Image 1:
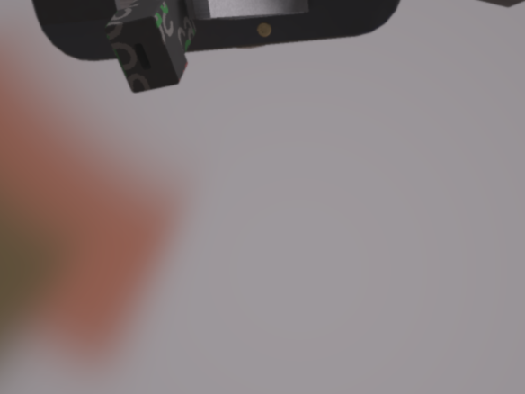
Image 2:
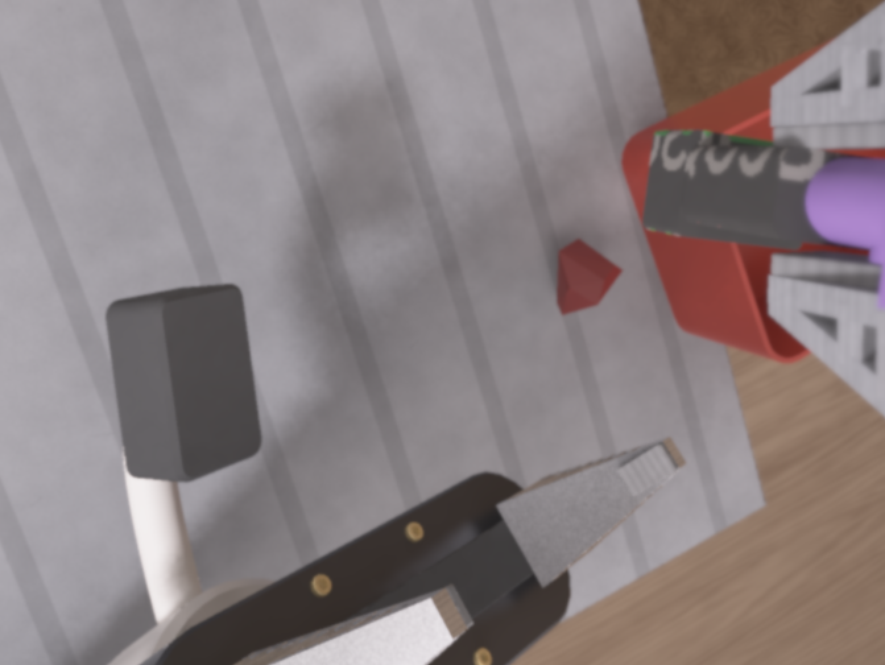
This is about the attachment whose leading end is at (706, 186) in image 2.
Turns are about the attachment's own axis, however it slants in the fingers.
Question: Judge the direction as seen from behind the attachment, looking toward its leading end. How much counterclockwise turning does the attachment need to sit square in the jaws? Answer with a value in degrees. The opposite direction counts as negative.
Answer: +7
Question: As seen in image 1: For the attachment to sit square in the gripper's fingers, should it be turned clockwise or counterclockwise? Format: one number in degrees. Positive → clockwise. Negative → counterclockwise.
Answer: +7
